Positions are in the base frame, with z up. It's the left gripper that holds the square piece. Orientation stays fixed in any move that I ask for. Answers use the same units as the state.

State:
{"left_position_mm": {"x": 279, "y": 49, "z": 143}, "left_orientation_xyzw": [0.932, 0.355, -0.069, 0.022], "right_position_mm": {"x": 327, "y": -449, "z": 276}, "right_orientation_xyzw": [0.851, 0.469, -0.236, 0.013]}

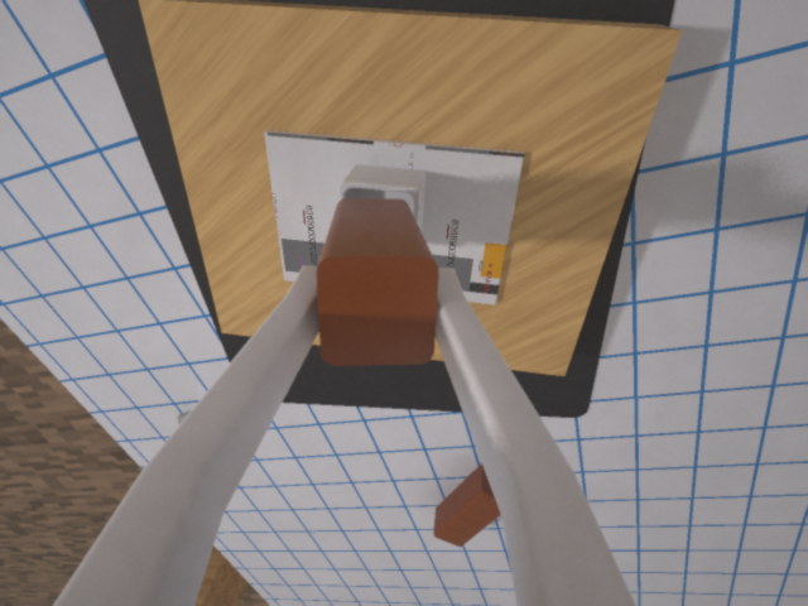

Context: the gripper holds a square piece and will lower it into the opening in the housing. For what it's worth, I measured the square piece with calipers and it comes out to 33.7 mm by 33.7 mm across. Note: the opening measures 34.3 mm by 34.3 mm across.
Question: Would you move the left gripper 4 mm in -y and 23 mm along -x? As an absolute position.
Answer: {"x": 256, "y": 45, "z": 143}
